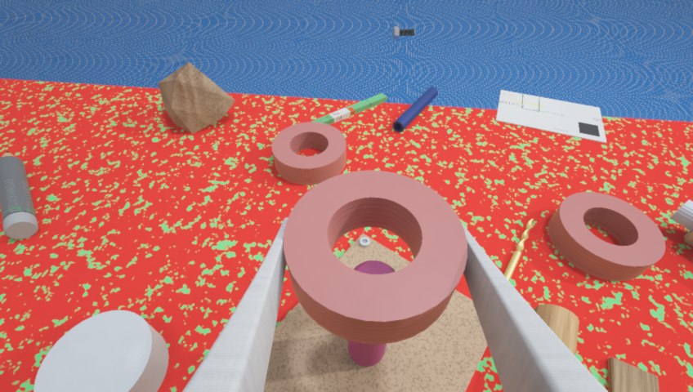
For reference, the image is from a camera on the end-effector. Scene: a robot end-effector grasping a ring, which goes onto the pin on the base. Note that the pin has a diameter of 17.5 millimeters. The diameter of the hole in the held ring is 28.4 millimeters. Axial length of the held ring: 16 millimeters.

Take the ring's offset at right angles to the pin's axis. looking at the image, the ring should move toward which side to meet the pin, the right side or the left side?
the right side
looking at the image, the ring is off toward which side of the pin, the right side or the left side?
the left side
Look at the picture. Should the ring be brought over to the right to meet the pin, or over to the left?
right
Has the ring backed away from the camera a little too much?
Yes
